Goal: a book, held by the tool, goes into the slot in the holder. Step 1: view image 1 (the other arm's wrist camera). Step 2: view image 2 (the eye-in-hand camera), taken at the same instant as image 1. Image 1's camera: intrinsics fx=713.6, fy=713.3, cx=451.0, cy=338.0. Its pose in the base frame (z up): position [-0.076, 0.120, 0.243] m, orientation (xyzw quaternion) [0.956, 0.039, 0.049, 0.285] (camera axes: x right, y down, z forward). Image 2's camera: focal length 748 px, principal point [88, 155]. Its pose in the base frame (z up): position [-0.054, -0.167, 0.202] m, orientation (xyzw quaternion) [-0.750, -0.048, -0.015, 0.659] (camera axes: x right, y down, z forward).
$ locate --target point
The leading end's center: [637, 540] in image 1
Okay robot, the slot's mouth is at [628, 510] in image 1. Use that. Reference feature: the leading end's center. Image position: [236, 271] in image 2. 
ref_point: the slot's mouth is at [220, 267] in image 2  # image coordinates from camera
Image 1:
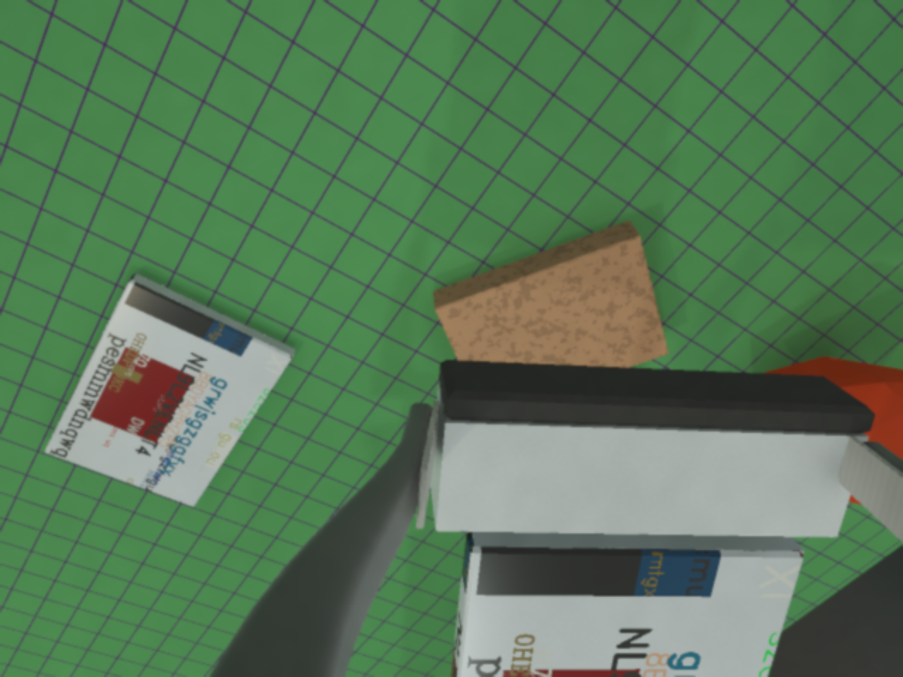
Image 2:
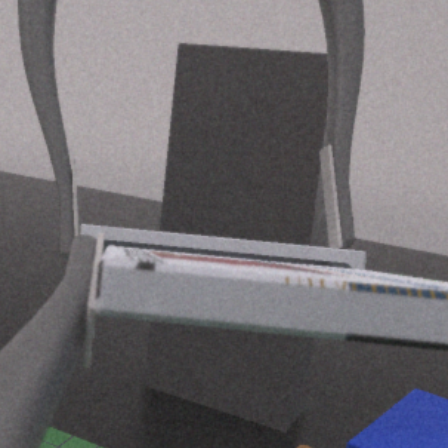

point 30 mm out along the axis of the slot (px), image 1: [604, 636]
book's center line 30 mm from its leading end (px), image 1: [612, 662]
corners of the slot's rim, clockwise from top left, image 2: [92, 238], [352, 263], [350, 297], [89, 271]
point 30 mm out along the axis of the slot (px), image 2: [239, 273]
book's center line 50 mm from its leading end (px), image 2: [280, 286]
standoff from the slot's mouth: 7.0 mm
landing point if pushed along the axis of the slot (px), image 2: [232, 270]
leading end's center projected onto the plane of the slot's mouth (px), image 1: [643, 509]
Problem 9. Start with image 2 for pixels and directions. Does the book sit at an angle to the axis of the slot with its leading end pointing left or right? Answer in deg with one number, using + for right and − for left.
+0.1
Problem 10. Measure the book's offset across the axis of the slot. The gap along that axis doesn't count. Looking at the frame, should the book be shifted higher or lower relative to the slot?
Higher
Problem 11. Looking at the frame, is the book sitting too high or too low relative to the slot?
Too low
